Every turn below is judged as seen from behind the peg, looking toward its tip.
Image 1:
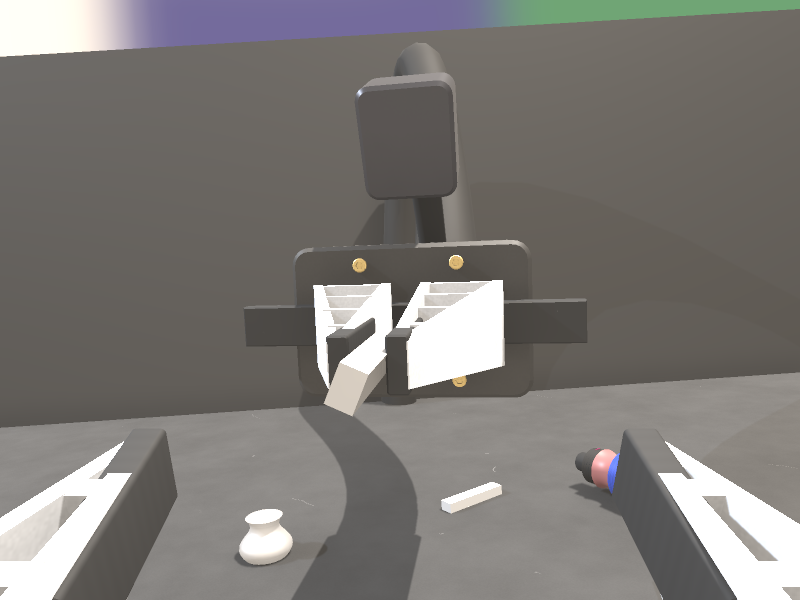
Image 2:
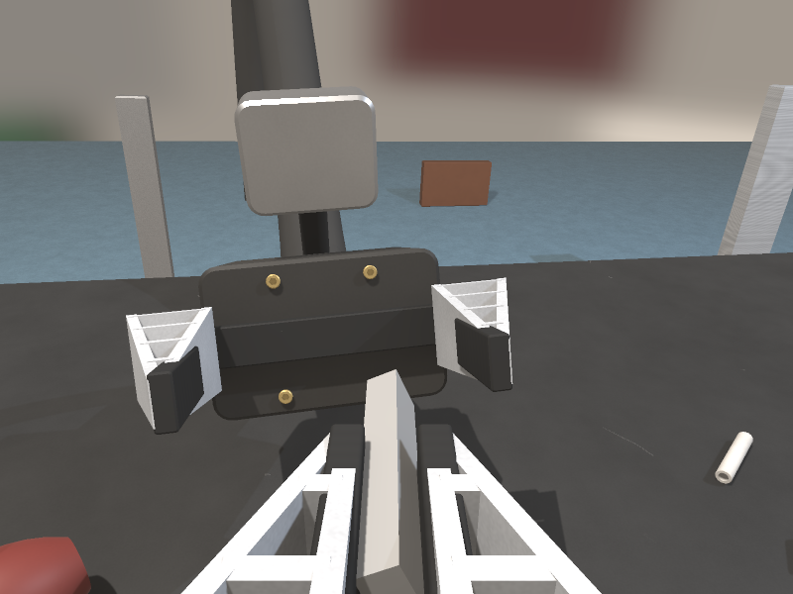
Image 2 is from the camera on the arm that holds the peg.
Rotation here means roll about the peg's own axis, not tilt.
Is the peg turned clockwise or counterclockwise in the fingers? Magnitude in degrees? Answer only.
counterclockwise, 23.6 degrees

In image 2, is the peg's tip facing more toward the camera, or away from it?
away
